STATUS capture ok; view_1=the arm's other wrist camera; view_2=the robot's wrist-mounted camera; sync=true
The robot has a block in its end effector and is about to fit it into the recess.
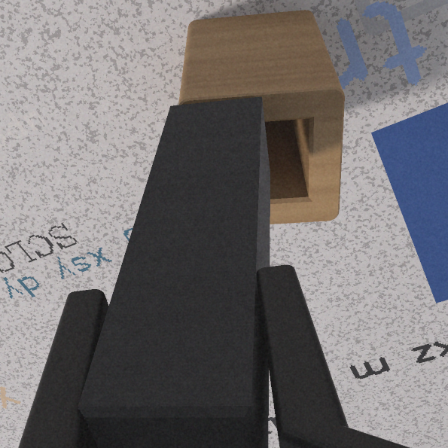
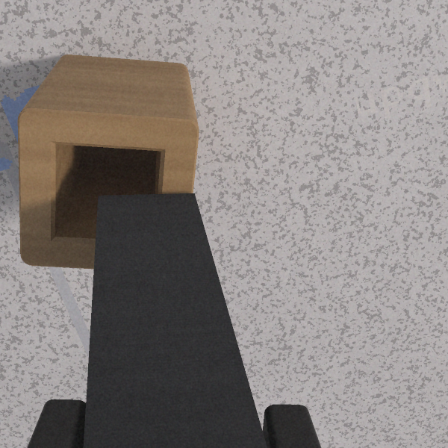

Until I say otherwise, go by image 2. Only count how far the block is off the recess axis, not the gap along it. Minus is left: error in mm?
9.1 mm
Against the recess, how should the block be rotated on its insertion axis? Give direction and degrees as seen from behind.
Clockwise 3°
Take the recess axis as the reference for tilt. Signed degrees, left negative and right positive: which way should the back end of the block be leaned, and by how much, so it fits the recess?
-4°
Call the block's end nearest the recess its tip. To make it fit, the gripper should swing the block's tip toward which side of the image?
Right
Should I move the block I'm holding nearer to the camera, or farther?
I should move it nearer.
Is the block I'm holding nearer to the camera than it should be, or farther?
It's farther than it should be.
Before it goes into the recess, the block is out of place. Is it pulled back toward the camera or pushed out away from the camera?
Pushed out
